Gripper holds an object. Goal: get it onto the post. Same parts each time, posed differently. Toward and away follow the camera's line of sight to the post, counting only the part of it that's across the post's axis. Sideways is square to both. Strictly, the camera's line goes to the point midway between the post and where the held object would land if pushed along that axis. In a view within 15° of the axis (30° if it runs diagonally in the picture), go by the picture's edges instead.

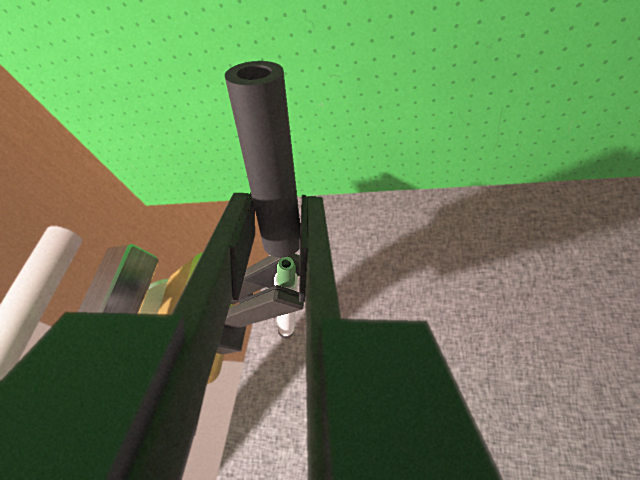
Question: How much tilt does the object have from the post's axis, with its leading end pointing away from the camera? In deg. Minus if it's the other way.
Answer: -15.1
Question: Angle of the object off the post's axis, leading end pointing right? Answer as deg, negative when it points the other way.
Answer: 5.9
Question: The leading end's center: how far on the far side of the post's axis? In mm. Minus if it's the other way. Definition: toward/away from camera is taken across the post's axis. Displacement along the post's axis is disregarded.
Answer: -1.3
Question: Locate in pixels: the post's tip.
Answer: (286, 263)
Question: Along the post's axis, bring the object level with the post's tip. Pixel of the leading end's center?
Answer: (283, 266)

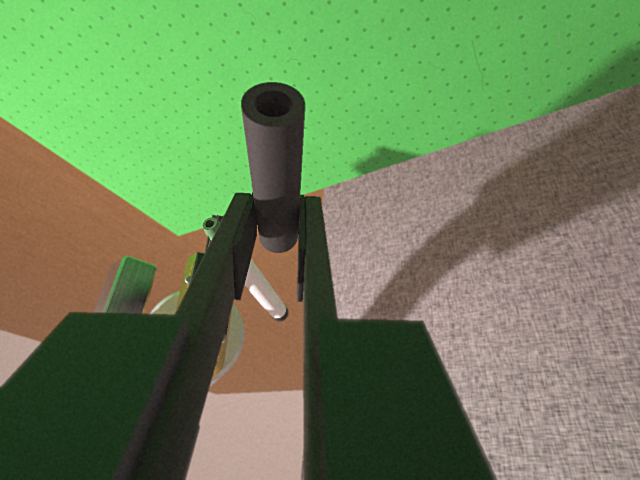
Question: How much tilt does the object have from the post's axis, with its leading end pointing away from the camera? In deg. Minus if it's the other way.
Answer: 11.2
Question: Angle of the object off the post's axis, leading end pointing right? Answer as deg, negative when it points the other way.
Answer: -10.8
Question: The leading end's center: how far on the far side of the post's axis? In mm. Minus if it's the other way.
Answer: -26.0
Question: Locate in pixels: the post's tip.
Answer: (209, 223)
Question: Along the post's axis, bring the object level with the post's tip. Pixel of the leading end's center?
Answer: (282, 244)

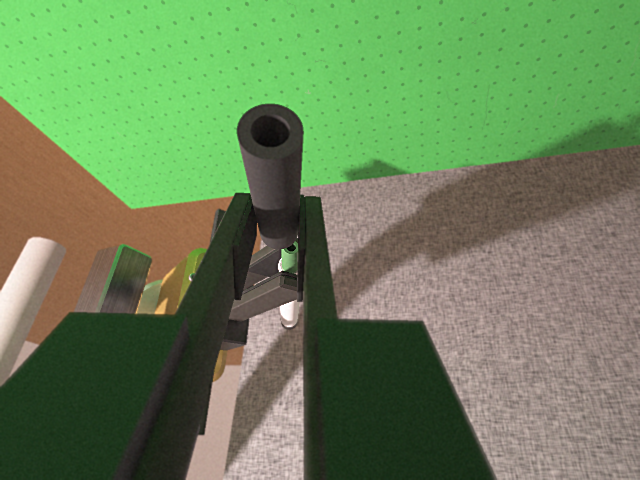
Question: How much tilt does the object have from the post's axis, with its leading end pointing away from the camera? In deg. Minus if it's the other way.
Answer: 9.0
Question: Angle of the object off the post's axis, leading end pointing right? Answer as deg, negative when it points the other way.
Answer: 0.7
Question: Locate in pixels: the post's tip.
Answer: (291, 247)
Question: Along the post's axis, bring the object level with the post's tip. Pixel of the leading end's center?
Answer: (279, 246)

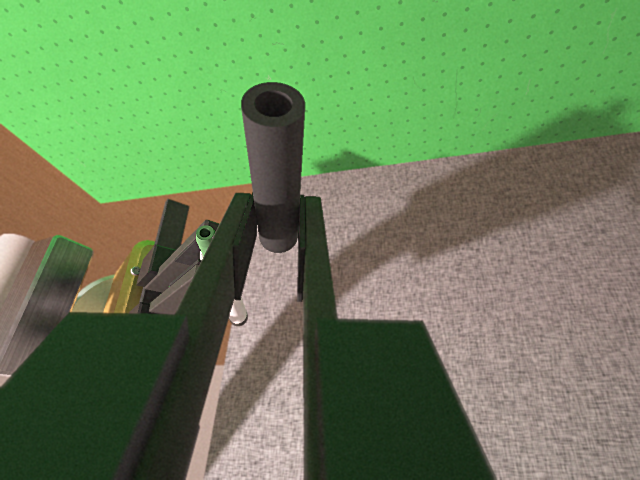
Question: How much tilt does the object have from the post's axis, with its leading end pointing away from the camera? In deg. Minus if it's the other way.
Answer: 0.0
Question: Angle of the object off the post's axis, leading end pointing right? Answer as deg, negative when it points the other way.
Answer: 0.0
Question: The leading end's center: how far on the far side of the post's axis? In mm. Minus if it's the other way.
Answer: -7.1
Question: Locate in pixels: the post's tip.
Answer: (205, 232)
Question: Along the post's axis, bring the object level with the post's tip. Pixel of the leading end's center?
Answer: (278, 236)

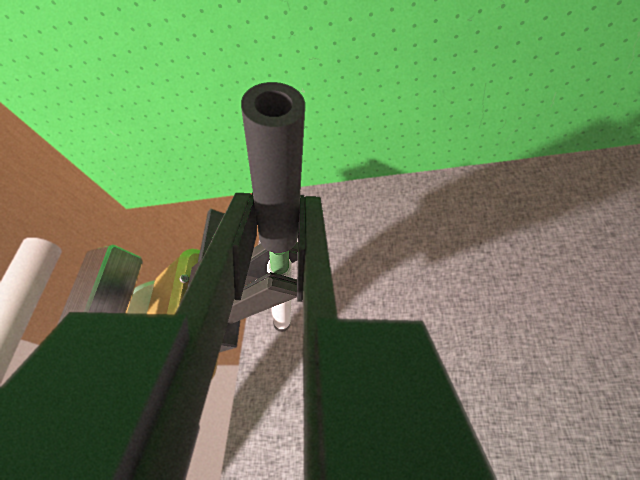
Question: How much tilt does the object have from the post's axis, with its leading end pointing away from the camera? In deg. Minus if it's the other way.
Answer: 0.0
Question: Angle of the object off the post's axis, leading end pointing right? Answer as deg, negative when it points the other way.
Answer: 0.0
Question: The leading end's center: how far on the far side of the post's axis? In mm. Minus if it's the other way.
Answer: 0.0
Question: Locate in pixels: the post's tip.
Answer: (279, 248)
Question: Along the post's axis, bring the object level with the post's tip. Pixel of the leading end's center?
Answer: (279, 248)

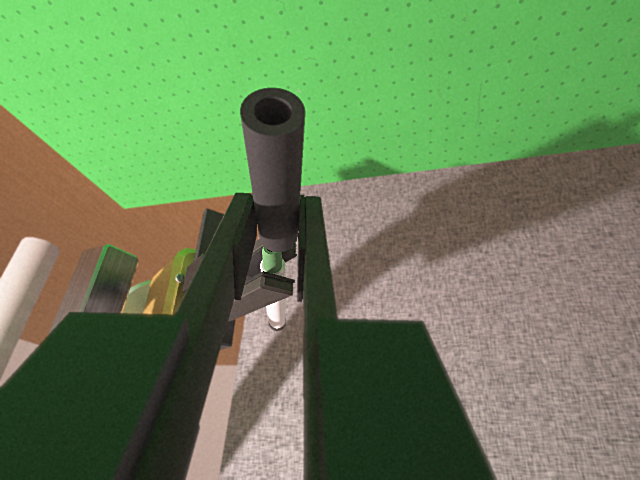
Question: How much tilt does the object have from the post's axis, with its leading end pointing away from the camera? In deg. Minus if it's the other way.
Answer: 2.6
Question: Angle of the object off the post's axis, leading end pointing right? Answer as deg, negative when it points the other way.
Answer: 0.2
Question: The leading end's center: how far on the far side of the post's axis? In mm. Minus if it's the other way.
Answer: -0.3
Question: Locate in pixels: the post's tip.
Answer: (271, 247)
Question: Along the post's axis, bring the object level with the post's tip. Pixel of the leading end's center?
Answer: (279, 247)

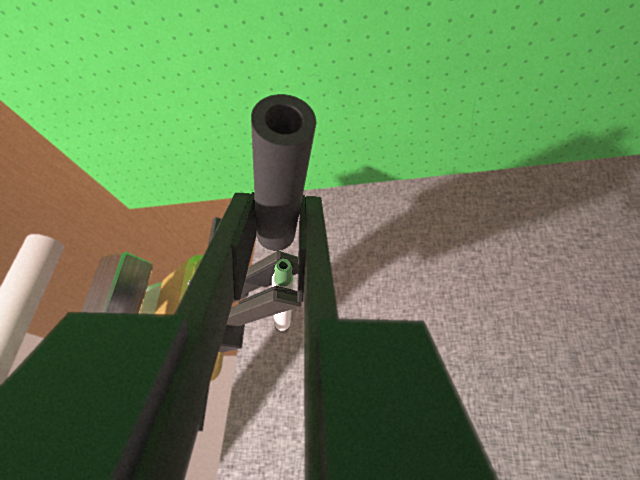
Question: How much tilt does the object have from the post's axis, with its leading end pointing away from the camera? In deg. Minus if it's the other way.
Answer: 3.8
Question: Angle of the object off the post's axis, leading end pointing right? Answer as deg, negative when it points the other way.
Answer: -2.3
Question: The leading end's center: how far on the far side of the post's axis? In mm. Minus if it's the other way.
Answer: 0.2
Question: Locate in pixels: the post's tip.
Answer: (283, 265)
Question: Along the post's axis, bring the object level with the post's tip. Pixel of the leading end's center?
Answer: (276, 264)

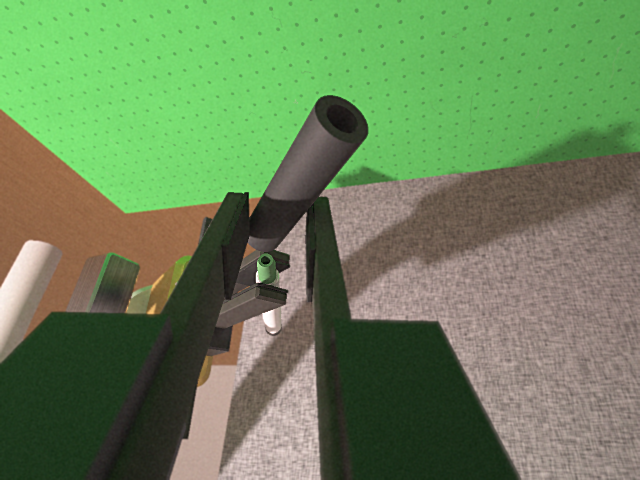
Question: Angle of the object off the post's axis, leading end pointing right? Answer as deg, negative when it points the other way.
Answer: -20.6
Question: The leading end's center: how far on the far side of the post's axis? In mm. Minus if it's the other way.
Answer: -0.1
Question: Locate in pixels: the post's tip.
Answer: (265, 260)
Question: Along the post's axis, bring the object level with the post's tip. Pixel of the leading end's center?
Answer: (265, 260)
